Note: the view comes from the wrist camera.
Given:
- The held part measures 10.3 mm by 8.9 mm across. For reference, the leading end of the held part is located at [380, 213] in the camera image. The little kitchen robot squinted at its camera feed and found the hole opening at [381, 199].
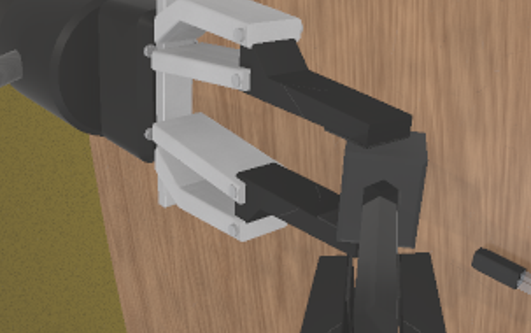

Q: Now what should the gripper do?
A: Roll the held part 8° clockwise, as seen from its tail end. Then guide it straight in.
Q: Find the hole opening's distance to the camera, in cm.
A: 20.4 cm
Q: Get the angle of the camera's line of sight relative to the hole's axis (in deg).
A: 25°
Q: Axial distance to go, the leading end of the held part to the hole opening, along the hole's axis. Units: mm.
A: 10.2 mm
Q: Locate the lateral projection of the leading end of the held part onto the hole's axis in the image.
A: [380, 215]
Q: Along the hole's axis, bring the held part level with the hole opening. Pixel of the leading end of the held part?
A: [381, 197]
